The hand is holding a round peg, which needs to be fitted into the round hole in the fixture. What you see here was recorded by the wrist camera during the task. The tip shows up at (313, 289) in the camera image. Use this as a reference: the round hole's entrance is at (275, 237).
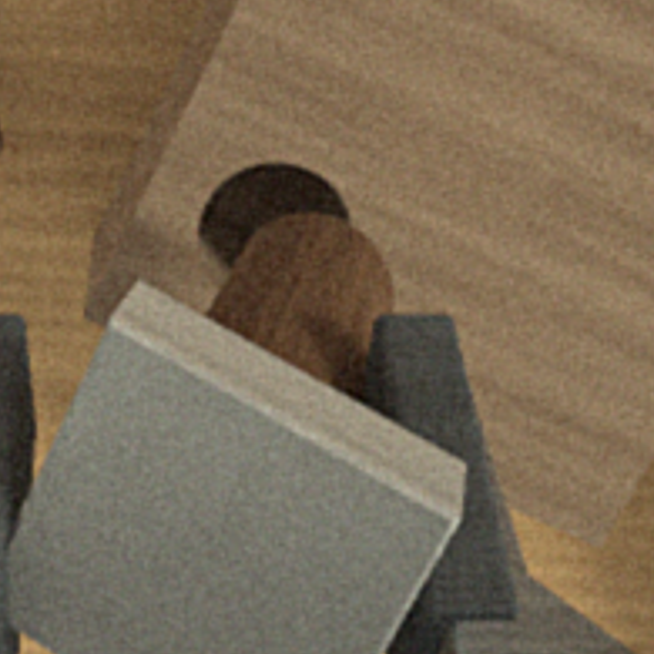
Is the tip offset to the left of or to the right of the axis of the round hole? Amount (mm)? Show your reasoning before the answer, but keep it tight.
Tip at (313, 289), round hole at (275, 237)
Gap along the axis ≈ 13.8 mm
Pushed straight in, it lands at (301, 249)
Its miss has a component of 21.9 px to the right
Scale that way ≈ 7.04 px/mm
Offset = 21.9 / 7.04 = 3.1 mm
=> 3.1 mm right
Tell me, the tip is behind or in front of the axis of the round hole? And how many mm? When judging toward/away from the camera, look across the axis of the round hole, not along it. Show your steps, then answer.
Tip at (313, 289), round hole at (275, 237)
Gap along the axis ≈ 13.8 mm
Pushed straight in, it lands at (301, 249)
Its miss has a component of 18.2 px away from the viewer
Scale that way ≈ 6.72 px/mm
Offset = 18.2 / 6.72 = 2.7 mm
=> 2.7 mm behind
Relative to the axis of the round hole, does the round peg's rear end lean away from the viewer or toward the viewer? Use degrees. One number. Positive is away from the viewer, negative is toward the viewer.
-5
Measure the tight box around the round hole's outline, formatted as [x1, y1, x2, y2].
[197, 162, 352, 311]
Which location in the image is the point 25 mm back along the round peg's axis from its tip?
(277, 378)
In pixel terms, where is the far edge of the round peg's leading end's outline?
(333, 364)
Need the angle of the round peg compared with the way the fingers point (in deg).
34
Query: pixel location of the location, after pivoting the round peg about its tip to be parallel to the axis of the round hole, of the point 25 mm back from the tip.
(342, 383)
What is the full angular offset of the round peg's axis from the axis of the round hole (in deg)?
17
